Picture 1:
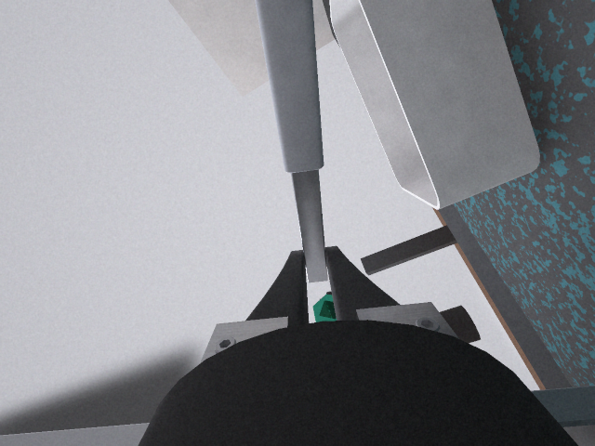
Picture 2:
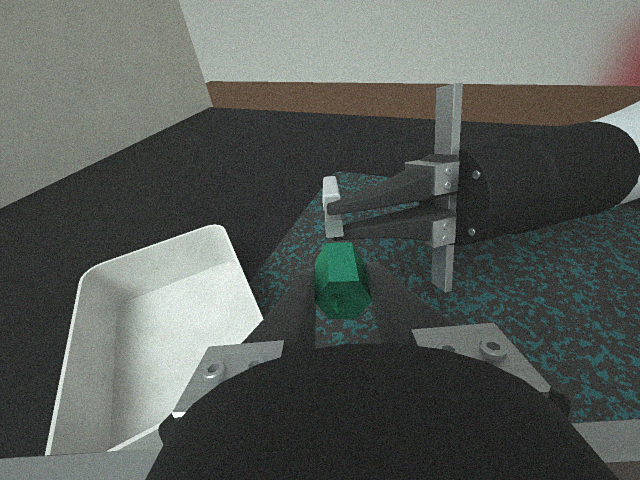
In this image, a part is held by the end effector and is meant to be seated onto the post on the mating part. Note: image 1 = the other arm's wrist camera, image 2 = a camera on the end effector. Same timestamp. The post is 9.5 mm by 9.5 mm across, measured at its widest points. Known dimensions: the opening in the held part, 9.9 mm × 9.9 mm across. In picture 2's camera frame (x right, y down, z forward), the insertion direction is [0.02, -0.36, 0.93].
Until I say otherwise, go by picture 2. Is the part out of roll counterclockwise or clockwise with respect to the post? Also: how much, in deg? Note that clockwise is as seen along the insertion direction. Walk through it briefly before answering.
Across its leading end, its midline runs from x=321, y=268 to x=357, y=250
Matched to the post, that would run from x=318, y=262 to x=359, y=257
So it's rolled about 25° counterclockwise
Final answer: 25° counterclockwise

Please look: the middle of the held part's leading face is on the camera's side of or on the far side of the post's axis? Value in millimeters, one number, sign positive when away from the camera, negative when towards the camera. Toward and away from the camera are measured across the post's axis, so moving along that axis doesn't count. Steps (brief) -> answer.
Picture 2: leading end at x=338, y=259, post at x=334, y=228
Picture 1: leading end at x=330, y=309, post at x=317, y=274
Let g be the gap along the axis, d the offset away from picture 2's camera, and s the offset to the right in picture 2
s ≈ 1.0 mm
In picture 2 it looks 14.0 mm out along the axis: 0.32 g + 0.95 d - 0.01 s = 14.0
In picture 1 it looks 19.8 mm out along the axis: 0.64 g - 0.01 d + 0.77 s = 19.8
Solving: g = 29.8 mm, d = 4.7 mm
Final answer: 4.7

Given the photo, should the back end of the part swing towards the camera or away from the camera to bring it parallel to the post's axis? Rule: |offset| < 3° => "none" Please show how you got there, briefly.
If it were straight, the part would be seen about 25° from end-on
It's seen about 36° from end-on
Its back end leans 36 - 25 = 11° away from the camera, so its leading end points towards the camera
Final answer: towards
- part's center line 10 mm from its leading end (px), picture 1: x=334, y=318
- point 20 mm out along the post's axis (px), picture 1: x=320, y=298
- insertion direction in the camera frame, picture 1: [-0.13, -0.77, -0.62]
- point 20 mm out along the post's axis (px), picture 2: x=335, y=242
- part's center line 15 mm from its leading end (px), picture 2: x=341, y=281
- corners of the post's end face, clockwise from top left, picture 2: x=324, y=221, x=342, y=219, x=343, y=236, x=326, y=238
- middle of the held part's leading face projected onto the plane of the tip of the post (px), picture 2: x=336, y=236
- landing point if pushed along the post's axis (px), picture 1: x=327, y=274
